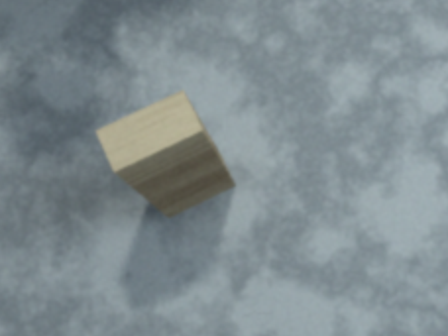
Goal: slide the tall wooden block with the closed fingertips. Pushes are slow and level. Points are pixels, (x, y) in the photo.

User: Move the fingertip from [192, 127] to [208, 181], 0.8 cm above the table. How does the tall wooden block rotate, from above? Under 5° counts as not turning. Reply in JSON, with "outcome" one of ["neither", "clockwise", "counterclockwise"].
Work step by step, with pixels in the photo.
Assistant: In the photo, it goes mostly down.
The center of mass is at [175, 162]. Projected to the push's height, it's at [192, 183].
The push's line passes right of the center of mass.
Pushing down, right of the center of mass, turns it clockwise.
Answer: {"outcome": "clockwise"}
